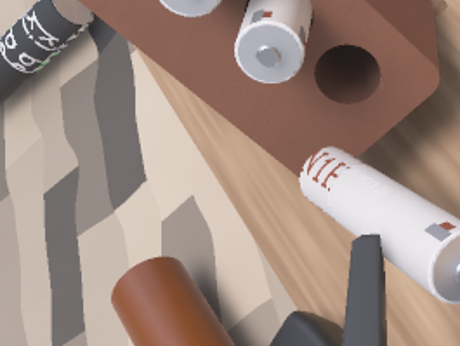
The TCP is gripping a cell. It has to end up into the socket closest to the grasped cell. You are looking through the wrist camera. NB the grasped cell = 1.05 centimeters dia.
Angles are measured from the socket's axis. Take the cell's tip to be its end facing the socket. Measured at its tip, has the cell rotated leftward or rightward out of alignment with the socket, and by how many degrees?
Leftward, 26°
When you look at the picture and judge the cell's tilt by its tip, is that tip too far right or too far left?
The tip is too far left.
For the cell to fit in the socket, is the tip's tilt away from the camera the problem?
Yes
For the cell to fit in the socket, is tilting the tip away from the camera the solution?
No
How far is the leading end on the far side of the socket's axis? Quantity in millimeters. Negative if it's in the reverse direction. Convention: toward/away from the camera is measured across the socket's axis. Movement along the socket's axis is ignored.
16.2
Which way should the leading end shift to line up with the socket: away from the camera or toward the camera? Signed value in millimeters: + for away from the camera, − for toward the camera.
-16.2
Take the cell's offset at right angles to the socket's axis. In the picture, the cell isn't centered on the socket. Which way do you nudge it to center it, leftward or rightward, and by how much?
Rightward, 1.9 mm
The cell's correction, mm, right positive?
1.9 mm
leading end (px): (326, 175)
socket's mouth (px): (347, 74)
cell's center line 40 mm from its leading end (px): (447, 257)
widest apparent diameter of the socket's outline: 66 px
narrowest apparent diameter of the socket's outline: 59 px
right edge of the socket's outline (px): (380, 78)
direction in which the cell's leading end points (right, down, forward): [-0.46, -0.25, 0.85]
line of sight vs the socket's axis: 27 degrees
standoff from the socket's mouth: 7.2 mm
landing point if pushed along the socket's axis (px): (329, 153)
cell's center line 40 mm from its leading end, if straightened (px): (309, 338)
